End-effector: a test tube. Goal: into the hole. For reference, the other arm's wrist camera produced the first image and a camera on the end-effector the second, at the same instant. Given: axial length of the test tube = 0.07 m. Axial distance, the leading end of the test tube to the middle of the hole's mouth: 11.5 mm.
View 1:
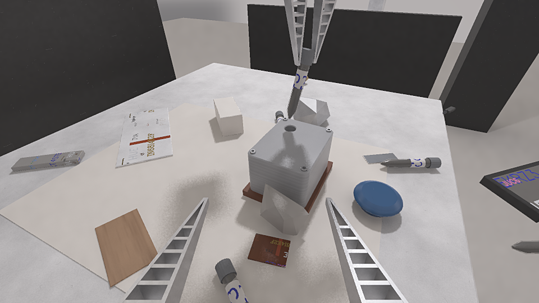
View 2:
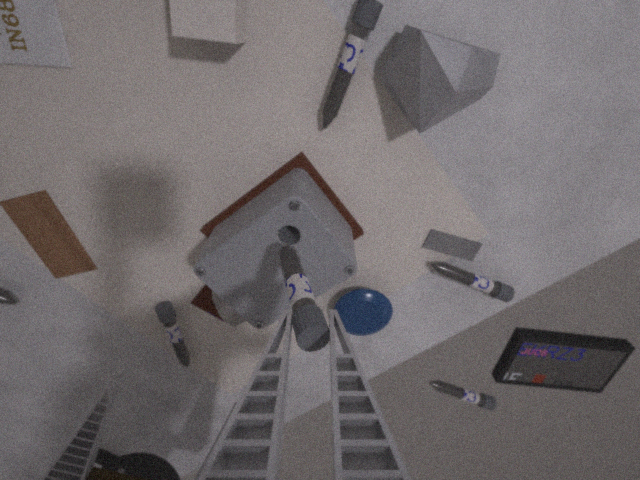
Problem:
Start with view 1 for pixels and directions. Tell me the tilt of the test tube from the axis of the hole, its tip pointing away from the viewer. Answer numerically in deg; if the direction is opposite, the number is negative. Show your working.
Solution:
If it were straight, the test tube would be seen about 61° from end-on
It's seen about 68° from end-on
Its rear end leans 68 - 61 = 7° away from the viewer, so its tip points toward the viewer
=> -7
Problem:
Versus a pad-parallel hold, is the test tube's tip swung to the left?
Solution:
yes
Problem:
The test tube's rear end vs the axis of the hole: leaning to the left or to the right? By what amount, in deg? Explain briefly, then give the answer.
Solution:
Tip at (289, 118)
50 mm back along its center line: (302, 71)
If it were straight, that would be at (291, 71)
The difference has a component of 11.0 px to the right
At about 1.06 px/mm, that's 11.0 / 1.06 = 10.4 mm
Its rear end leans asin(10.4 / 50) = 12° that way, so its tip points to the left
=> right, 12°
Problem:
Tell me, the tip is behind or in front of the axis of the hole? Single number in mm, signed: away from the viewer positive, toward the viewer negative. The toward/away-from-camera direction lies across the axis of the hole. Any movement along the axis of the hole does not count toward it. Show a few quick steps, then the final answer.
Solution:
View 1: tip at (289, 118), hole at (290, 128)
View 2: tip at (284, 245), hole at (289, 236)
Let g be the gap along the axis, d the offset away from view 1's camera, and s the offset to the right in view 1
s ≈ -1.7 mm
In view 1 it looks 9.9 mm out along the axis: 0.86 g + 0.52 d = 9.9
In view 2 it looks 5.0 mm out along the axis: 0.49 g - 0.82 d + 0.3 s = 5.0
Solving: g = 11.4 mm, d = 0.1 mm
=> 0.1
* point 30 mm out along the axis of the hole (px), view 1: (291, 102)
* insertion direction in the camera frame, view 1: [0.00, 0.80, 0.61]
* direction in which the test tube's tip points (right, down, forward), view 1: [-0.22, 0.83, 0.51]
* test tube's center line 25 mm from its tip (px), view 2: (293, 271)
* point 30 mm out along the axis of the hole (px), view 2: (284, 266)
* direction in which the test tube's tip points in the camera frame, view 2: [-0.24, -0.49, 0.84]
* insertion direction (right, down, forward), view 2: [0.00, -0.50, 0.87]
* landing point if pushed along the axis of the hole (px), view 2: (286, 234)
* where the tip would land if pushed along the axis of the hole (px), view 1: (288, 128)
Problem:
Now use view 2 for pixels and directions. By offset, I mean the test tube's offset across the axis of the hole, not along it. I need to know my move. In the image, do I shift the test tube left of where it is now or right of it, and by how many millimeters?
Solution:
Right of it, 1.5 mm
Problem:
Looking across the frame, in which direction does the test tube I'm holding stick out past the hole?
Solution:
To the left.
